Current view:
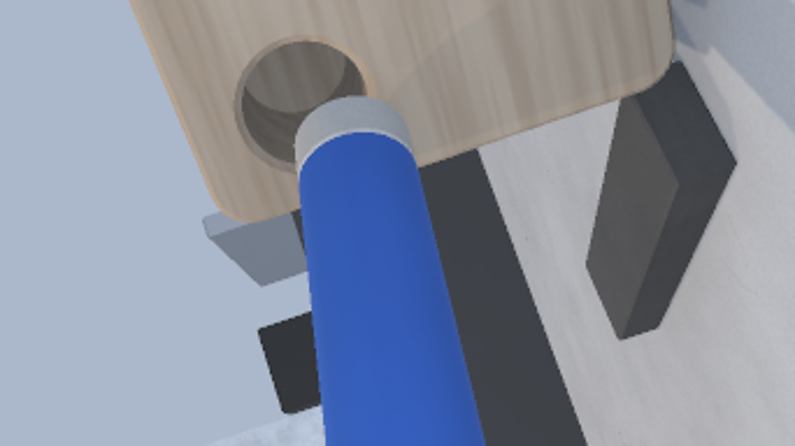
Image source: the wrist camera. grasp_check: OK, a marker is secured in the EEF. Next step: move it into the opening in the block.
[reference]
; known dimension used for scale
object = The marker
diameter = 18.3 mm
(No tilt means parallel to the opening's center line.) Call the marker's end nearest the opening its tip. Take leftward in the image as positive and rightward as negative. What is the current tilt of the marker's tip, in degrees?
-7°
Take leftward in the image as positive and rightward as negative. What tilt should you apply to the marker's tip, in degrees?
7°
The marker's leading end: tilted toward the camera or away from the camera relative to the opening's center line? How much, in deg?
Toward, 17 degrees
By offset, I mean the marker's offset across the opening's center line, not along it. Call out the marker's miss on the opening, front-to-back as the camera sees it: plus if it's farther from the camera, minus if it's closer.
+6 mm
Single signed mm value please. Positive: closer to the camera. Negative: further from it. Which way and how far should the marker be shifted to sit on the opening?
6
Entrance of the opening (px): [306, 107]
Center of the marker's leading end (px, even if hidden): [351, 140]
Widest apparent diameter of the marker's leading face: 102 px
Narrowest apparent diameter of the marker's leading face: 81 px
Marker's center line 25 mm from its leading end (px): [370, 248]
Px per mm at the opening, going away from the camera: 6.0
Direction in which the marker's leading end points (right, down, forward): [-0.10, -0.72, 0.69]
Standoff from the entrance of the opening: 5 mm
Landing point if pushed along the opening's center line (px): [347, 131]
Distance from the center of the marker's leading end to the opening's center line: 8 mm
